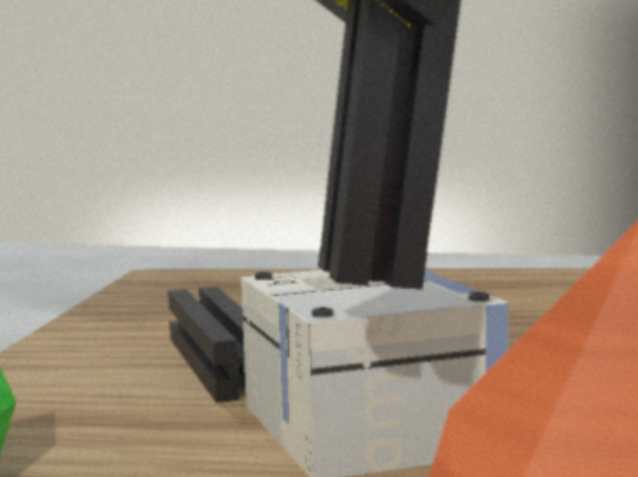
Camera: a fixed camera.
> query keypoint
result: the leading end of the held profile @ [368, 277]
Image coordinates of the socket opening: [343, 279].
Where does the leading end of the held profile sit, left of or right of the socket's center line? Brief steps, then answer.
Tip at [368, 277], socket at [343, 279]
Gap along the axis ≈ 12.9 mm
Pushed straight in, it lands at [369, 331]
Its miss has a component of 24.6 px right
Scale that way ≈ 3.79 px/mm
Offset = 24.6 / 3.79 = 6.5 mm
Answer: Right

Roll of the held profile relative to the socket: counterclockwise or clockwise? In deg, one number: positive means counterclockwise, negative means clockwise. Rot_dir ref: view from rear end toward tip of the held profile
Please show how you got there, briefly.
Across its tip, its midline runs from [326, 274] to [409, 280]
Matched to the socket, that would run from [327, 275] to [407, 279]
So it's rolled about 7° clockwise
Answer: -7

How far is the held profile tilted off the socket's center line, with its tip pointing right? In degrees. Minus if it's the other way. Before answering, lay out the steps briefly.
Tip at [368, 277]
50 mm back along its center line: [395, 59]
If it were straight, that would be at [363, 58]
The difference has a component of 31.3 px right
At about 4.52 px/mm, that's 31.3 / 4.52 = 6.9 mm
Its rear end leans asin(6.9 / 50) = 8° that way, so its tip points left
Answer: -8

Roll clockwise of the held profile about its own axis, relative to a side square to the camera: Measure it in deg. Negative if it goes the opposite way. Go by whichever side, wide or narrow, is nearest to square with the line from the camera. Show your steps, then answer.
Across its tip, its midline runs from [326, 274] to [409, 280]
Square to the camera, that would run from [325, 272] to [411, 283]
So it's rolled about 16° counterclockwise
Answer: -16
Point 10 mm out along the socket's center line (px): [342, 246]
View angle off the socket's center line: 79°
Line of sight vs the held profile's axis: 80°
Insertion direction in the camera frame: [0.04, 0.98, 0.17]
